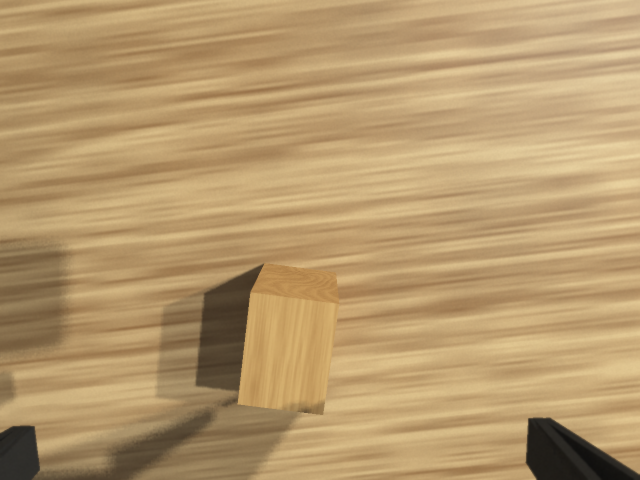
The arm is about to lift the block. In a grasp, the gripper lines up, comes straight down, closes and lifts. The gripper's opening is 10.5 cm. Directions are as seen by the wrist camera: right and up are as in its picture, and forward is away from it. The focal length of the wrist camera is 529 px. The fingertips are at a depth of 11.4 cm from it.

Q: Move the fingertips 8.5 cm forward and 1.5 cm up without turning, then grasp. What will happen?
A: It's held firmly, and lifts cleanly.

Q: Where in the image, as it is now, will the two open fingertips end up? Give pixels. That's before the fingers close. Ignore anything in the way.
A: (158, 320) and (437, 315)

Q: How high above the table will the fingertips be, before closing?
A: 0.9 cm

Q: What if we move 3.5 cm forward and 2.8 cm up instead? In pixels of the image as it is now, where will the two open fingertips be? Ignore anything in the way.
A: (104, 299) and (477, 292)

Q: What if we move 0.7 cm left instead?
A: (5, 447) and (493, 440)

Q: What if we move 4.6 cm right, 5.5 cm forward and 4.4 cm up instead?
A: (274, 240) and (603, 234)
